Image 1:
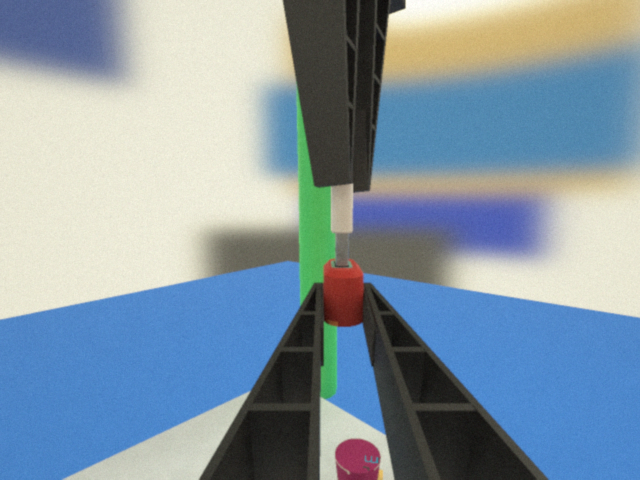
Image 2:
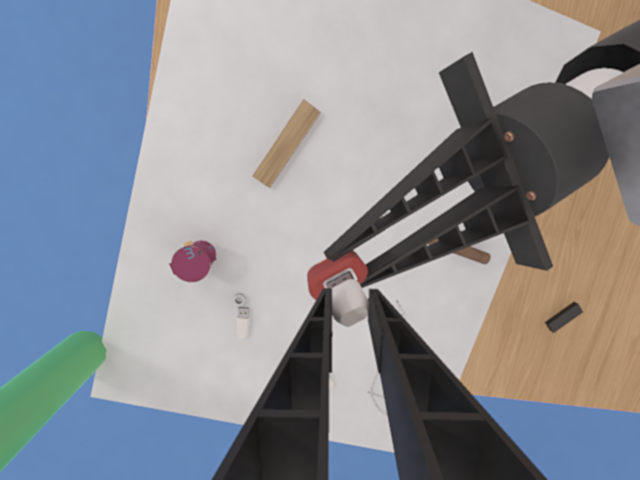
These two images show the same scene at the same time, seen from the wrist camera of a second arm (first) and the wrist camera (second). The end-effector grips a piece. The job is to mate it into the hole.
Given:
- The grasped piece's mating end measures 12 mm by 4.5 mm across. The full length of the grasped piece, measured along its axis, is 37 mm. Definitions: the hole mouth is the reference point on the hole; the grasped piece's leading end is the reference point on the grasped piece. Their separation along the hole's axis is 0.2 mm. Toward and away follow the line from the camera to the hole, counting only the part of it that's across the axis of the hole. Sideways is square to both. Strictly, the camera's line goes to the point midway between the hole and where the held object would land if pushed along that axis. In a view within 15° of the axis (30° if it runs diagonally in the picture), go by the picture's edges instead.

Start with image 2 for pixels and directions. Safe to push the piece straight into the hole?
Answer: Yes. It's lined up and straight, so slide it straight in.

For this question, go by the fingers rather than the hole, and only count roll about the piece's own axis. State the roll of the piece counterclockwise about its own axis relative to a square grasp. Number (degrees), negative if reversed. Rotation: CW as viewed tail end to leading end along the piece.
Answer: 28
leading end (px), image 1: [341, 263]
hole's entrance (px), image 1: [341, 264]
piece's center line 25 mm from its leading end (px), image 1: [341, 196]
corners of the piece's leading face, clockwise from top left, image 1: [334, 260], [346, 260], [348, 266], [335, 266]
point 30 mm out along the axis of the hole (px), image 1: [341, 183]
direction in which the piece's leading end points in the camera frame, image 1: [0.00, 0.99, 0.10]
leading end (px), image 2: [339, 281]
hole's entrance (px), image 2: [340, 281]
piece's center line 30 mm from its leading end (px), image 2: [350, 308]
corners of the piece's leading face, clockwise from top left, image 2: [326, 284], [349, 271], [353, 279], [330, 292]
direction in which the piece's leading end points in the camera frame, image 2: [-0.09, -0.20, 0.98]
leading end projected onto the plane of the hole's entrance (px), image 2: [339, 281]
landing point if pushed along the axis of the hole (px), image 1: [341, 263]
